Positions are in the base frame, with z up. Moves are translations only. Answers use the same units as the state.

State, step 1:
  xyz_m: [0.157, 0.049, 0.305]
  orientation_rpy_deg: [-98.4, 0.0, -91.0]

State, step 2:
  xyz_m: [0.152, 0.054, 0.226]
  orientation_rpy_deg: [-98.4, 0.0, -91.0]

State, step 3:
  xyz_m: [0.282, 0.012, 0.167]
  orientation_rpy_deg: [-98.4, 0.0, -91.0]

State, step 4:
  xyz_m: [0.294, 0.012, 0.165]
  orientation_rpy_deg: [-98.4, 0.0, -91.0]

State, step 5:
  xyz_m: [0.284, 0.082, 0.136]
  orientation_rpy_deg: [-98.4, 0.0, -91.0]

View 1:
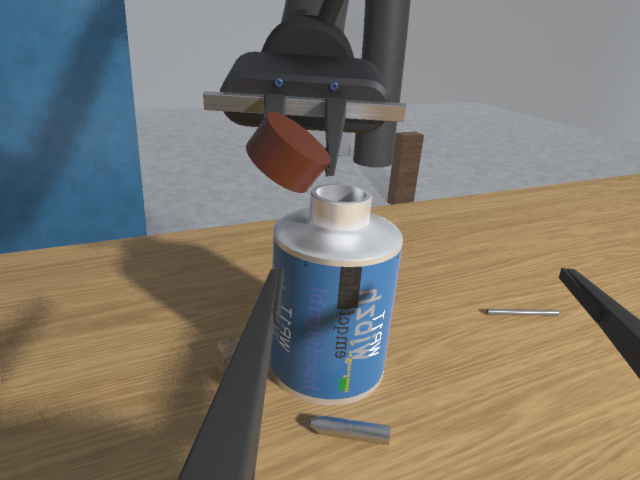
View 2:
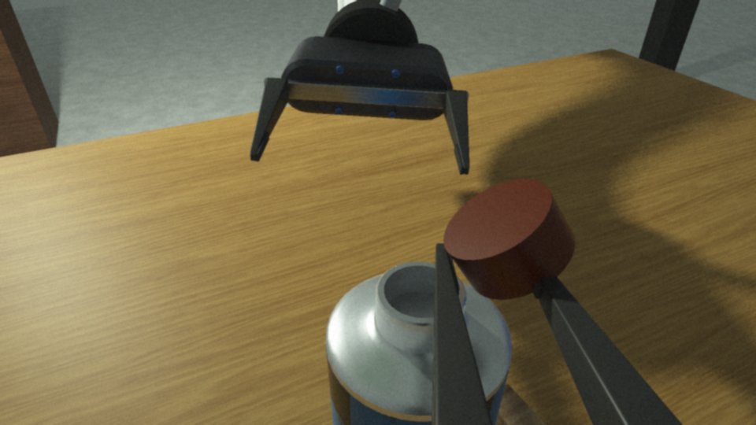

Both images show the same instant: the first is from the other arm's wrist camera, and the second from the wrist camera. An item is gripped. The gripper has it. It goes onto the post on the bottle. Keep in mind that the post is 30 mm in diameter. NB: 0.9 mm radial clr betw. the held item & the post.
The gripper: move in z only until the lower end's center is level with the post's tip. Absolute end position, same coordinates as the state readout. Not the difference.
[0.284, 0.082, 0.124]
